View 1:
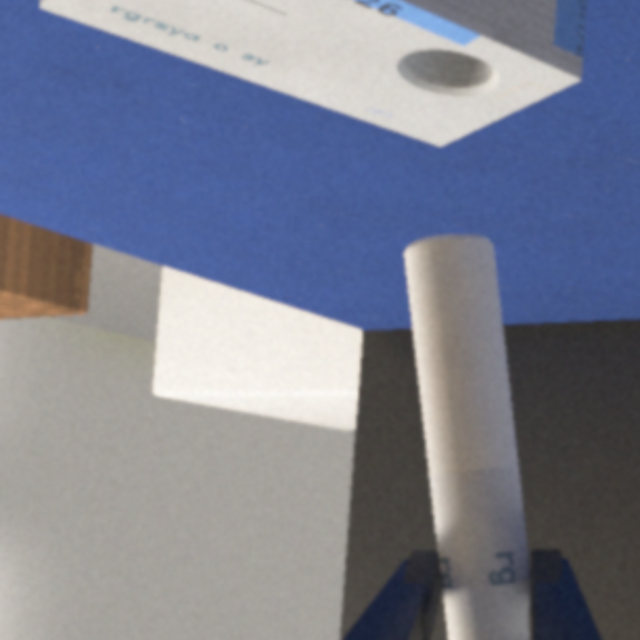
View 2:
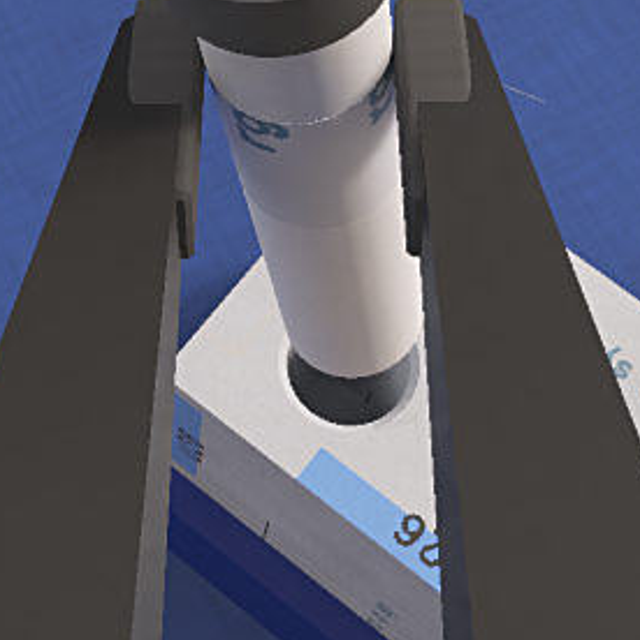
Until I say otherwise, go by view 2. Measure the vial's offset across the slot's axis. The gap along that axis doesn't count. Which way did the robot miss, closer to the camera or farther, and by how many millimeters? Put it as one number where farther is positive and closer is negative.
-5.3 mm
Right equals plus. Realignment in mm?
1.4 mm
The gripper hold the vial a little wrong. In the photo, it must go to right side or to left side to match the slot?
Right side
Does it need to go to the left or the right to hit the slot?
right
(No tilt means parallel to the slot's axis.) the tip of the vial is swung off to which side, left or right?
right
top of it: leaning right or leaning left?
left
